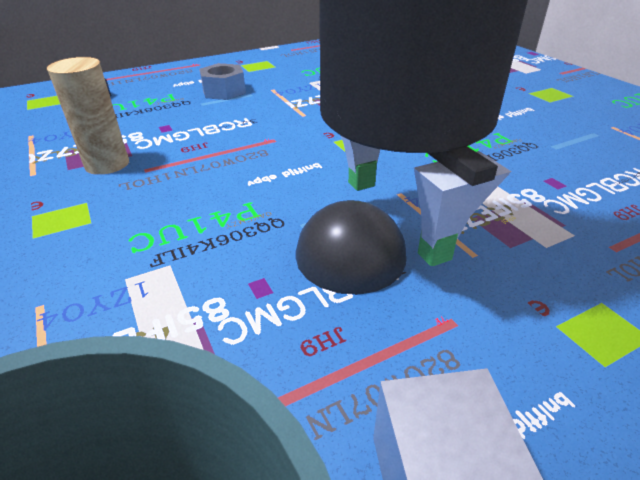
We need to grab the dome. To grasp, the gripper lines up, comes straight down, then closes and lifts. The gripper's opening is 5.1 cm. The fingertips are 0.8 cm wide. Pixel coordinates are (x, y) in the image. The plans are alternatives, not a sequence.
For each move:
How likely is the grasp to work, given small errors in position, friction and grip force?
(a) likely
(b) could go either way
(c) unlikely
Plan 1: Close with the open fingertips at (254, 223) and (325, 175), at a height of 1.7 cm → c
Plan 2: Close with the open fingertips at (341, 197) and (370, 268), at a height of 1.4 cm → b
